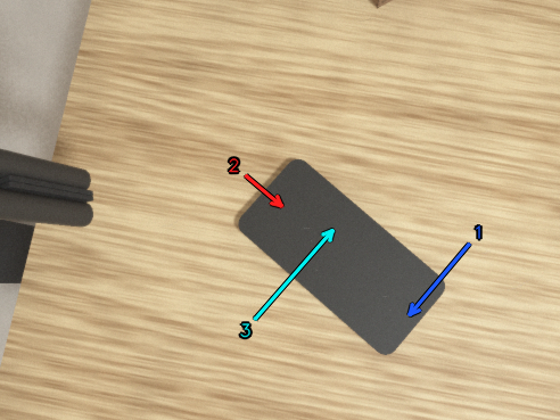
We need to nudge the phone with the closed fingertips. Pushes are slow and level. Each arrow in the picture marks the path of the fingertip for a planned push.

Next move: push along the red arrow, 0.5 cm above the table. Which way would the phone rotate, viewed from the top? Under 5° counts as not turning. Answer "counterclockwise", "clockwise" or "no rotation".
no rotation
